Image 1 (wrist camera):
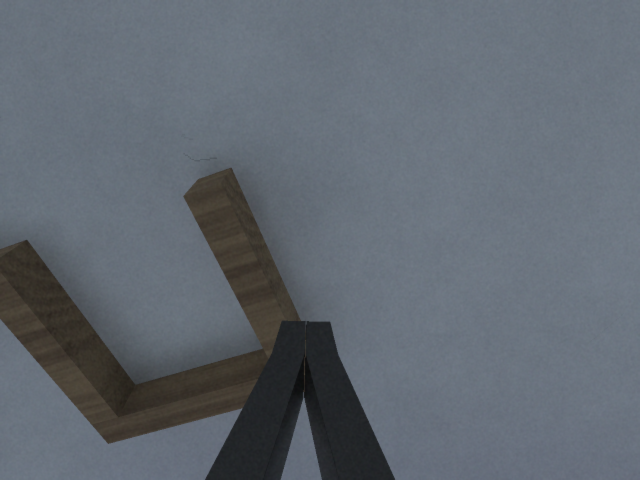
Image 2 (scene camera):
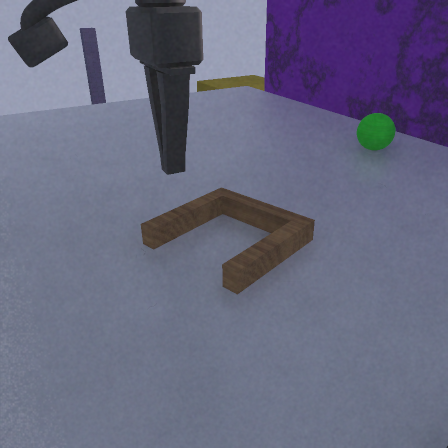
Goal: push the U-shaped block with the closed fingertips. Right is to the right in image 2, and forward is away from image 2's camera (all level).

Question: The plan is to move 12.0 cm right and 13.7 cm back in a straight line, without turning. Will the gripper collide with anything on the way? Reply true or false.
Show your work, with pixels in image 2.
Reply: Path of the gripper's tip: (173, 170) to (311, 233)
Height above the table: 5.7 cm to 5.7 cm
Nothing is in the way.
Answer: false
